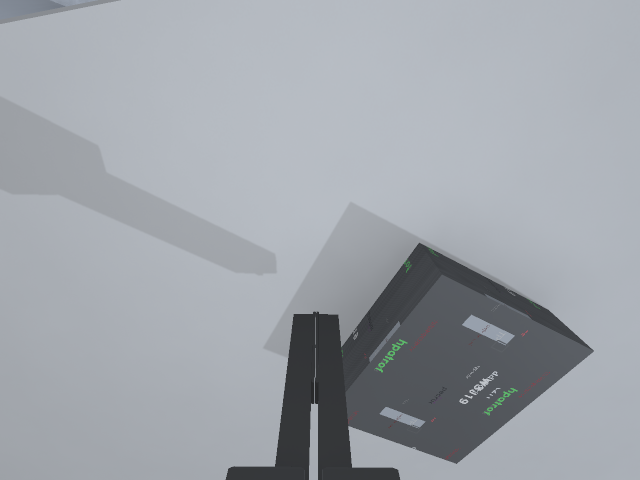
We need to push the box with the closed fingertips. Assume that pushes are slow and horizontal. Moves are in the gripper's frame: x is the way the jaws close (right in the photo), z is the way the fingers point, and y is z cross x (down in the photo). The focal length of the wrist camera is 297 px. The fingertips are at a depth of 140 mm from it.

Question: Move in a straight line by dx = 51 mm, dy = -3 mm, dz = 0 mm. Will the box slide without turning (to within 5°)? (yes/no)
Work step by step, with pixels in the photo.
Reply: The push goes from (315, 321) to (423, 317).
In the photo, it goes mostly right.
The center of mass is at (439, 362). Projected to the push's height, it's at (445, 375).
The push's line passes above the center of mass.
Pushing right, above the center of mass, turns it clockwise.
Answer: no

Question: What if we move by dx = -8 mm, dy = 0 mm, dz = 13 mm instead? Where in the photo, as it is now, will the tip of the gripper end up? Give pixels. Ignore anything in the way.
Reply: (299, 304)

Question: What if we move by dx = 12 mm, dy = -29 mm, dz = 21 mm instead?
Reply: (342, 246)

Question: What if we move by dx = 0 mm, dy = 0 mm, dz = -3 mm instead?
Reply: (315, 325)

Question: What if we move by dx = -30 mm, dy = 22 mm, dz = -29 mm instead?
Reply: (243, 408)
